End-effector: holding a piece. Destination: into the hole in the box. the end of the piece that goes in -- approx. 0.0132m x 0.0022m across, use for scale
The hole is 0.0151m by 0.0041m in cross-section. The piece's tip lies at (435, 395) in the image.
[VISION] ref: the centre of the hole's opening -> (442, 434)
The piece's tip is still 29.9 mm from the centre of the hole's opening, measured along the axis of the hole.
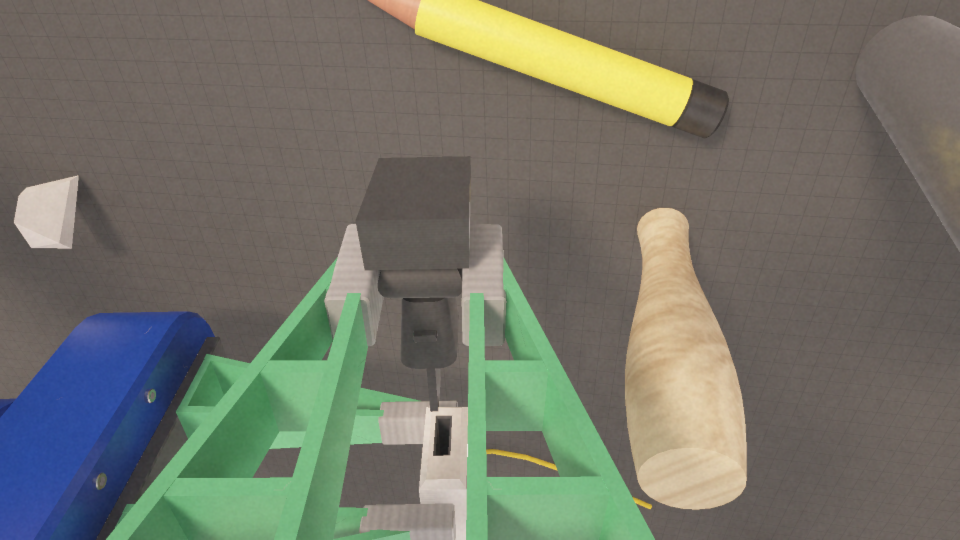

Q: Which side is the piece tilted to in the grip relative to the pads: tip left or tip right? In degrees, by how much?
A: Right, 1 deg

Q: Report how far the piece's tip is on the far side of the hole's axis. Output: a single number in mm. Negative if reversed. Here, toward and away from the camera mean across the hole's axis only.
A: -11

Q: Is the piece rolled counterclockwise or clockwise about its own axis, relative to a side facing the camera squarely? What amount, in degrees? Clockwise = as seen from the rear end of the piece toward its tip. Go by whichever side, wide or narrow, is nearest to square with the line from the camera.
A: Clockwise, 7 deg

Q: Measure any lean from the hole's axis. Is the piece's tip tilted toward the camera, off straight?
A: Yes.

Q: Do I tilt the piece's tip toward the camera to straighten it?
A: No.
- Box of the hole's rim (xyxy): [435, 417, 449, 453]
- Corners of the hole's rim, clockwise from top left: (437, 417), (449, 417), (448, 453), (435, 453)
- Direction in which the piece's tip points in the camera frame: [0.02, 0.85, 0.53]
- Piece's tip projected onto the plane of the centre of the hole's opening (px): (440, 462)
